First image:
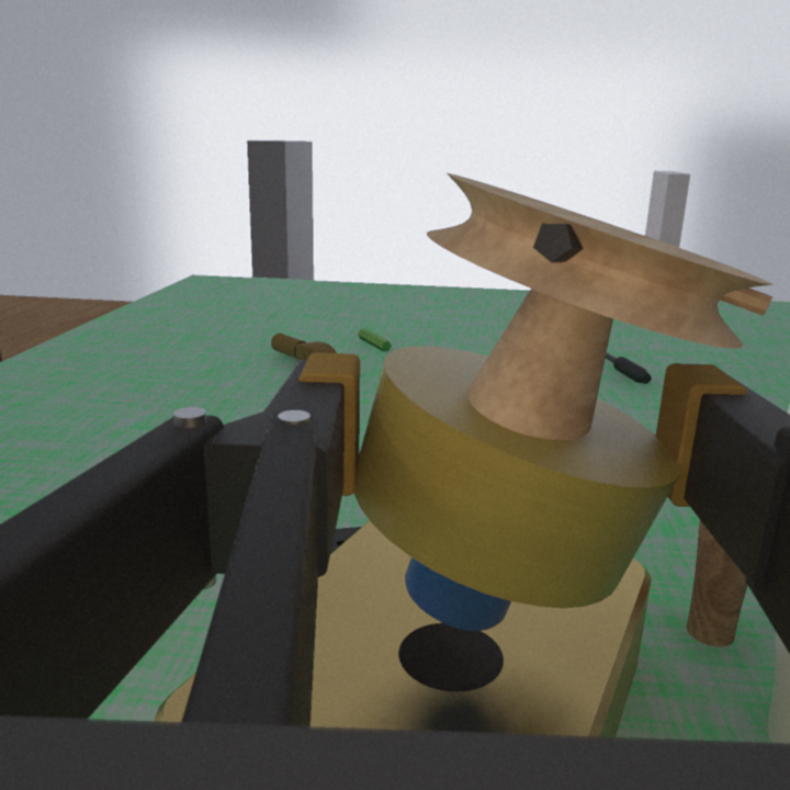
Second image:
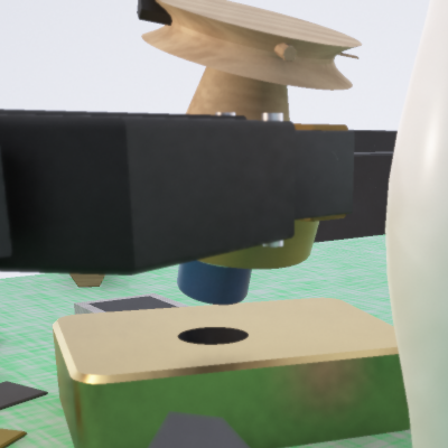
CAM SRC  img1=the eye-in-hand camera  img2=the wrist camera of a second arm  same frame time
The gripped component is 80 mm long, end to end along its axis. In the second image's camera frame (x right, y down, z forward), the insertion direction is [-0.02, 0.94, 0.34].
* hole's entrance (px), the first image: (450, 655)
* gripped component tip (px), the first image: (453, 596)
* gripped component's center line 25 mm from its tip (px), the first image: (495, 494)
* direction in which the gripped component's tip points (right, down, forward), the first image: [-0.30, 0.90, 0.33]
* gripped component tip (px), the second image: (211, 290)
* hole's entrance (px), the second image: (213, 335)
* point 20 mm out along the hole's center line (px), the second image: (211, 273)
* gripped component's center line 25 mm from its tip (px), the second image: (224, 214)
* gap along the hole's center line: 14.8 mm
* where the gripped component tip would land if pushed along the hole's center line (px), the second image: (213, 335)
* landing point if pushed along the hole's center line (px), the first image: (450, 654)

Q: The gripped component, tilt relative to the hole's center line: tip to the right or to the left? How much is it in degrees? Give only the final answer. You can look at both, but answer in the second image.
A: 10 degrees left

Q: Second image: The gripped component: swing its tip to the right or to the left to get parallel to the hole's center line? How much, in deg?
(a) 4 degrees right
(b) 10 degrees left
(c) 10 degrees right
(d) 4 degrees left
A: c

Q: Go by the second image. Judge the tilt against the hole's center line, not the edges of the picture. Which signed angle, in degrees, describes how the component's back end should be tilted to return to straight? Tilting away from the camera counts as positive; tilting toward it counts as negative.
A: +12°

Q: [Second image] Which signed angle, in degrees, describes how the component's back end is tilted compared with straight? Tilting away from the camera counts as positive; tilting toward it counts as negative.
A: -12°
